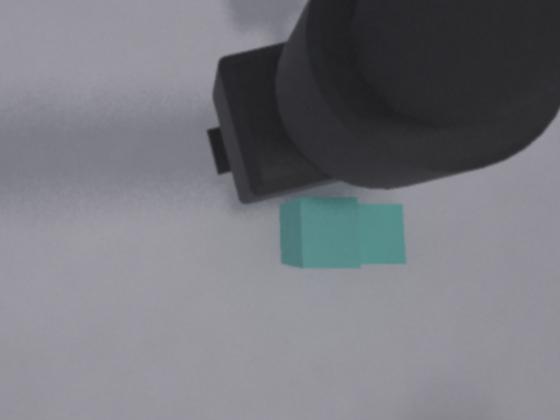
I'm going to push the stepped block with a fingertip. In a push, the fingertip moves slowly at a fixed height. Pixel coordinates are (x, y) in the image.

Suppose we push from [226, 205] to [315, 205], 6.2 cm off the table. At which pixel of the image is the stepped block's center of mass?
[327, 233]

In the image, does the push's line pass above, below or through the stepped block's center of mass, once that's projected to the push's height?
Above it

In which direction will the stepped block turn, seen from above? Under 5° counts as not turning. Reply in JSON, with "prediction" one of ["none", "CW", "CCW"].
{"prediction": "CW"}
